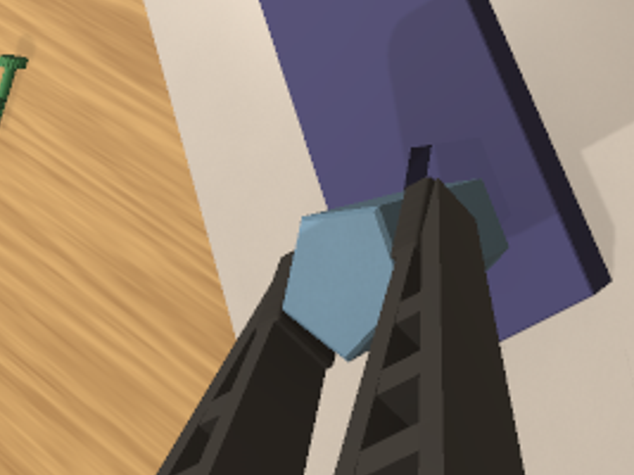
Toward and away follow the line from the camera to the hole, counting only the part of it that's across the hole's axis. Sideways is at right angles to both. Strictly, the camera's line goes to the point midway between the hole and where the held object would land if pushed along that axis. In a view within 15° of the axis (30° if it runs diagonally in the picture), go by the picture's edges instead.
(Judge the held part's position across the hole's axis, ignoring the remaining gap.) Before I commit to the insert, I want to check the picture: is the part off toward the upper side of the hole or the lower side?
It's off toward the lower side in the picture.

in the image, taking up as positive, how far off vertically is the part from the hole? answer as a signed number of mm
-6.4 mm

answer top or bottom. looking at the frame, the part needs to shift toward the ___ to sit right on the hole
top

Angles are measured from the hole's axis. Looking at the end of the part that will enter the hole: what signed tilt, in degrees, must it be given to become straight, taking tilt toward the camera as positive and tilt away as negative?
3°

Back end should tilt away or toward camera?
away

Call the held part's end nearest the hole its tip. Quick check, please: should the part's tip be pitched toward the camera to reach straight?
Yes

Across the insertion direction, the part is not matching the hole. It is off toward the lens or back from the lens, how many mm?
Toward the lens, 1.0 mm.

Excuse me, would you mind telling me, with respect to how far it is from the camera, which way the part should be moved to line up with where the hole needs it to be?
Farther from the camera
